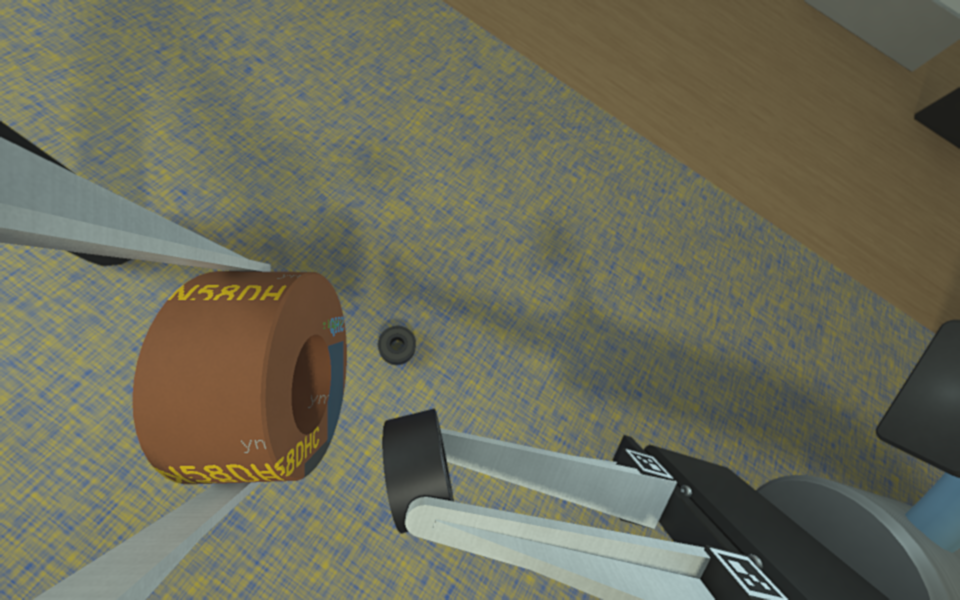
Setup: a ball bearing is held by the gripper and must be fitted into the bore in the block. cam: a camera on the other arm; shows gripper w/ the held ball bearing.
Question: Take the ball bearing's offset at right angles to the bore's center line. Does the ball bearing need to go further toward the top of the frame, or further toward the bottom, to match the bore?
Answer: Further toward the top
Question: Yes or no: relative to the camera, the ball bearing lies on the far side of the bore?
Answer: No
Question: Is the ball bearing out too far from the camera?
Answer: No
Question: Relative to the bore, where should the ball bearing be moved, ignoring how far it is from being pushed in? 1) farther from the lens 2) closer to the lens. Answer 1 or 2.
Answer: 1
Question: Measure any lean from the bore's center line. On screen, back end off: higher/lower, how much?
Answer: Higher, 12°
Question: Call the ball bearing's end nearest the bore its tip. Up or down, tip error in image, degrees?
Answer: Down 12°
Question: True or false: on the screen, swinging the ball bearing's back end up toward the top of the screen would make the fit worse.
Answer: True
